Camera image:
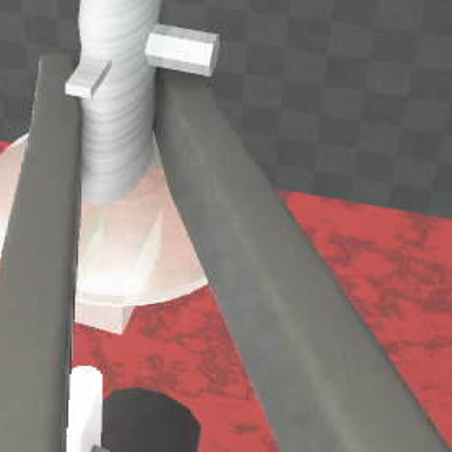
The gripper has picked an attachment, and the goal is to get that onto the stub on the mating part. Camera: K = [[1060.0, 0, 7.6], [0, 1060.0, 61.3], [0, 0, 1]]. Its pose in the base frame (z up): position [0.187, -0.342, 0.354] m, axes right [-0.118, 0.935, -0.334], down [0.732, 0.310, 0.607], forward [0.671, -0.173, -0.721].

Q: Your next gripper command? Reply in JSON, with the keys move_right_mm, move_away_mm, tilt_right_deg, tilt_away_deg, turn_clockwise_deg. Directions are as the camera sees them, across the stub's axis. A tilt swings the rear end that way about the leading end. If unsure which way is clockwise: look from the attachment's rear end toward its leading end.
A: {"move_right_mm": -6.2, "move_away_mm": -2.5, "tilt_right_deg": 0, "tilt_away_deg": 0, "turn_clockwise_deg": -2}
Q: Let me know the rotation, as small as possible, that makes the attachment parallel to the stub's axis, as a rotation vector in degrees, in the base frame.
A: [0, 0, 0]
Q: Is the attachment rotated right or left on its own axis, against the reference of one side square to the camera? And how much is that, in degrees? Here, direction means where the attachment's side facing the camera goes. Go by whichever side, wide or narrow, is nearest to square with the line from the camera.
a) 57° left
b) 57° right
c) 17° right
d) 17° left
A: d
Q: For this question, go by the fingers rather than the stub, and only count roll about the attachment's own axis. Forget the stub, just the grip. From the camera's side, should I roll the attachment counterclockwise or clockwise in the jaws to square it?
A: counterclockwise
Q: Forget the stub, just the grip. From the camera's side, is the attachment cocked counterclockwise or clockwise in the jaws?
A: clockwise
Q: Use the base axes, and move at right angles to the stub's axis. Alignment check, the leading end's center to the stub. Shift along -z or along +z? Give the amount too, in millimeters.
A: +z, 4 mm
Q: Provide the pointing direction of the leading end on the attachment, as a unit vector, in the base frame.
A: [0.97, 0.20, 0.14]
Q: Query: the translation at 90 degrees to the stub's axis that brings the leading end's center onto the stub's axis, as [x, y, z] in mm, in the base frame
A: [0.5, -5.4, 4.0]
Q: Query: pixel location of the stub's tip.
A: [75, 401]
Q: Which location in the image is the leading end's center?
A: [112, 283]
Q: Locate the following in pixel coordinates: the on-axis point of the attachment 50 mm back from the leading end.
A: [120, 38]
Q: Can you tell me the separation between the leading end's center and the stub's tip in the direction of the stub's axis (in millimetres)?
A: 28 mm
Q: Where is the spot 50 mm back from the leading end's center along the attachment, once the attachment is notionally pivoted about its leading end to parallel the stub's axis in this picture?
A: [120, 38]
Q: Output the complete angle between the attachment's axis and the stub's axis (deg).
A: 0°
